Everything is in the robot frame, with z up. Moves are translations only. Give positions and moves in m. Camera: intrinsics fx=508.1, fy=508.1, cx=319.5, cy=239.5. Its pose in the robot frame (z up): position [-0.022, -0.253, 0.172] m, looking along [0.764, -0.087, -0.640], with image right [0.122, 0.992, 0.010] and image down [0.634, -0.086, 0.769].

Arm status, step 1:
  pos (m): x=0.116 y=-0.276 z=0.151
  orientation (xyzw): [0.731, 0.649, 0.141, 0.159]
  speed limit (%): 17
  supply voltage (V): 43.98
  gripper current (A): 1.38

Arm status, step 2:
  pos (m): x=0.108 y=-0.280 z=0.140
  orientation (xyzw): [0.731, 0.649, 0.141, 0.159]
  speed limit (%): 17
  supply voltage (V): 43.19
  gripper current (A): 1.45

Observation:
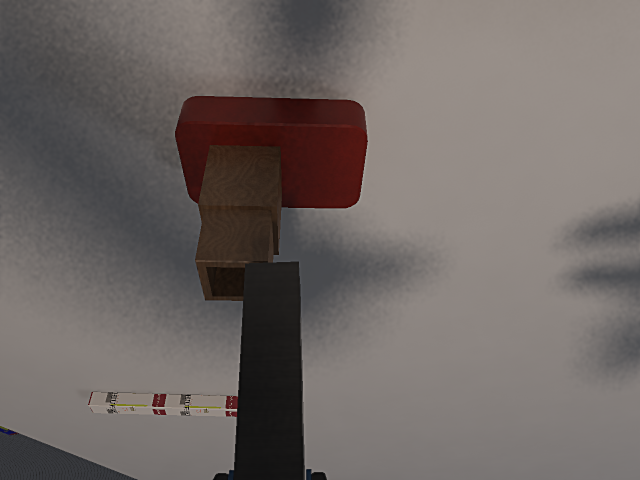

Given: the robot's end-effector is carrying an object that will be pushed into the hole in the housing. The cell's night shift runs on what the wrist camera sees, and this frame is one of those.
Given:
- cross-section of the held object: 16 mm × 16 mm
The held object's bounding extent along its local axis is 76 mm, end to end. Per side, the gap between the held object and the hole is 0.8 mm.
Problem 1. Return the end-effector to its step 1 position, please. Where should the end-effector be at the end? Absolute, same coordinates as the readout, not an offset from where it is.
x=0.116 y=-0.276 z=0.151
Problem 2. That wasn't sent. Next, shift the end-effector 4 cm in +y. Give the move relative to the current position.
x=0.000 y=0.040 z=0.000
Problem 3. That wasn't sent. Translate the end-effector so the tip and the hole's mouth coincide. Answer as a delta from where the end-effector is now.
x=0.015 y=-0.017 z=-0.010
